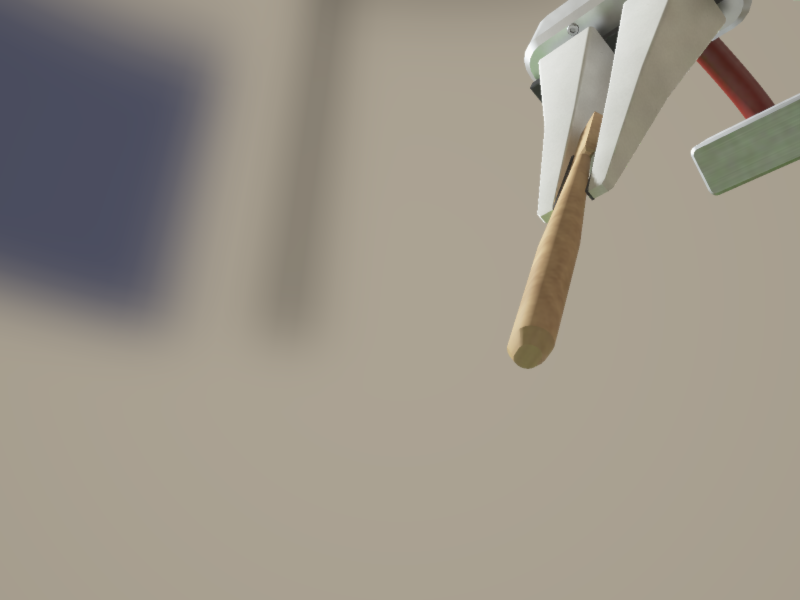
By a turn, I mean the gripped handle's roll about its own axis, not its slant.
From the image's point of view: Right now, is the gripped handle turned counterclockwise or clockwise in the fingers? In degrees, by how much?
counterclockwise, 26 degrees
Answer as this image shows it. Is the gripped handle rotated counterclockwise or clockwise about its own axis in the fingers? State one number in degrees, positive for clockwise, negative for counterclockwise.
-26
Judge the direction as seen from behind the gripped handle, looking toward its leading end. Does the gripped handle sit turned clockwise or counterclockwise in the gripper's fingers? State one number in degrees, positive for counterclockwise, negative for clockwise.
-26
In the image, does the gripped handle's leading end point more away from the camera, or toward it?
toward
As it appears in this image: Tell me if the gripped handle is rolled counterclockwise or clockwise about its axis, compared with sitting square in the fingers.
counterclockwise
